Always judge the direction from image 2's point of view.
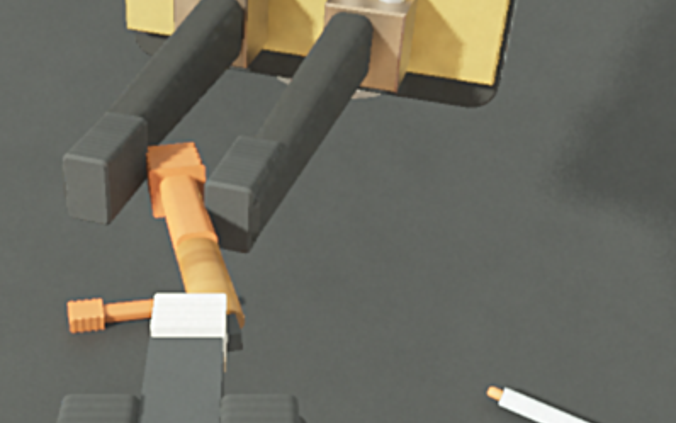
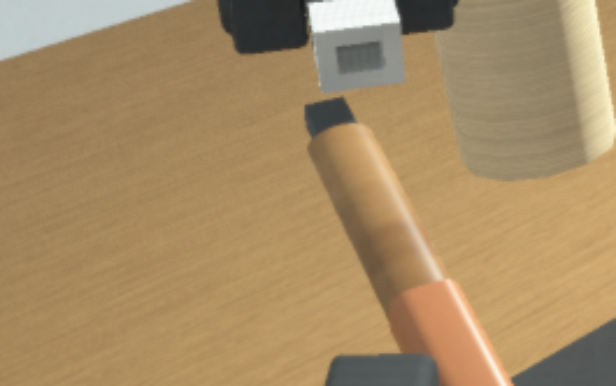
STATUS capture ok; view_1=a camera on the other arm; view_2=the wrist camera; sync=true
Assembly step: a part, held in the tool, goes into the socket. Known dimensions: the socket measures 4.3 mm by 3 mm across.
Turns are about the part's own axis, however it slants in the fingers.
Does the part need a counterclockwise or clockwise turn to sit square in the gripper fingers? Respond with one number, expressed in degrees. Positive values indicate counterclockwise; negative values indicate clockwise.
8

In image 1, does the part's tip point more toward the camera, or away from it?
toward
